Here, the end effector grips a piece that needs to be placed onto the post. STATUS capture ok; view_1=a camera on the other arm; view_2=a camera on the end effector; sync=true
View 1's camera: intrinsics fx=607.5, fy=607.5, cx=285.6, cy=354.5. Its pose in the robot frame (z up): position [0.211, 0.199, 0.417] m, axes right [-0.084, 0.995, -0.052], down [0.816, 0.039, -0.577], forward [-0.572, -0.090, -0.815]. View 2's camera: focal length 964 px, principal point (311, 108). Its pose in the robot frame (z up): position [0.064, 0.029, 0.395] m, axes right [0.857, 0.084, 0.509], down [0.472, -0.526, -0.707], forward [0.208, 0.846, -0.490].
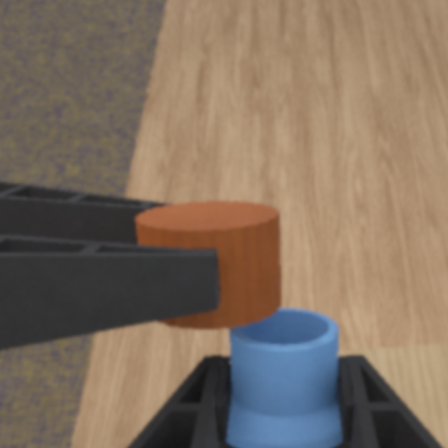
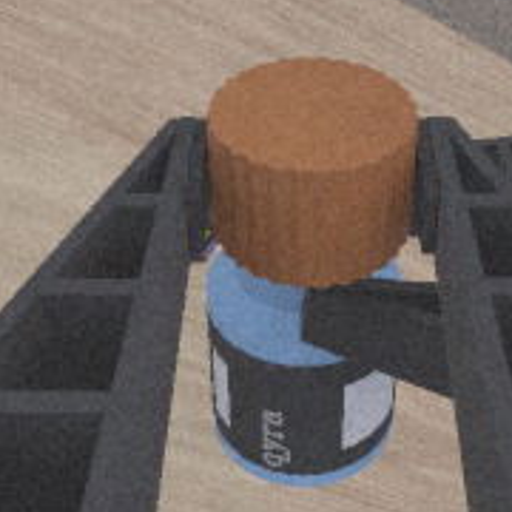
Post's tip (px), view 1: (284, 326)
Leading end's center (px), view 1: (214, 304)
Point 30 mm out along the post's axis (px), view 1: (283, 214)
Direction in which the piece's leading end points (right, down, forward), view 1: [0.02, 0.91, 0.42]
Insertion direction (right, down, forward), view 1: [0.00, 0.91, 0.42]
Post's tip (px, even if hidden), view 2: (305, 188)
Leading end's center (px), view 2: (311, 220)
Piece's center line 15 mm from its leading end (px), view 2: (312, 152)
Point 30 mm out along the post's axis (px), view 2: (306, 57)
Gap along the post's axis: 6.6 mm
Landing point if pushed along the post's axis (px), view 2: (311, 248)
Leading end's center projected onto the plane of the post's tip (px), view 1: (216, 327)
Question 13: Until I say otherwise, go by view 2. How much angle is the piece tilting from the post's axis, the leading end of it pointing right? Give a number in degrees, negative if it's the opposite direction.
0
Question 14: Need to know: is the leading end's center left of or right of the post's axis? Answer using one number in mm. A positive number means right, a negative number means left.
1.2
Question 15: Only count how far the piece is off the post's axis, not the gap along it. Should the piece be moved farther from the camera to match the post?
Yes
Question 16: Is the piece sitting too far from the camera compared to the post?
No
